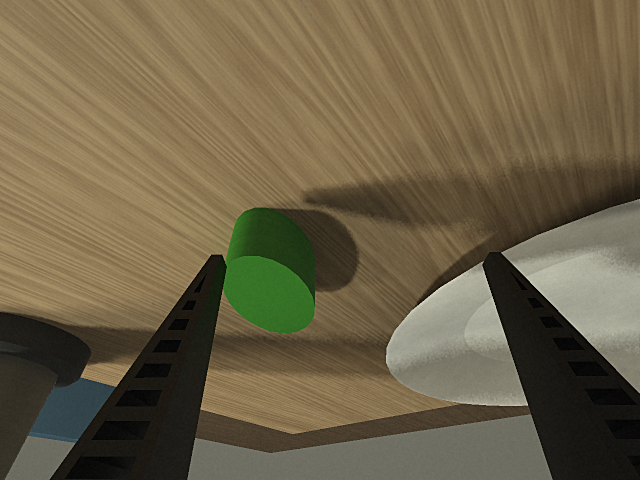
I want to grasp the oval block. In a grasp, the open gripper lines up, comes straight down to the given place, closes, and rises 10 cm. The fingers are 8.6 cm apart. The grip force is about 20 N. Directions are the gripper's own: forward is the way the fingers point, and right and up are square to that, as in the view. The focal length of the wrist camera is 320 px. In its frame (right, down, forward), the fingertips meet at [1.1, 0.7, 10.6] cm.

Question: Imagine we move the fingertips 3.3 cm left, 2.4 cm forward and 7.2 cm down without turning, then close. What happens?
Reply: It slips out as the fingers close.

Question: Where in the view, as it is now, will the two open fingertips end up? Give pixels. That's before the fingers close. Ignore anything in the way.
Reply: [205, 308] and [361, 307]

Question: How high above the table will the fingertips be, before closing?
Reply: 1.1 cm
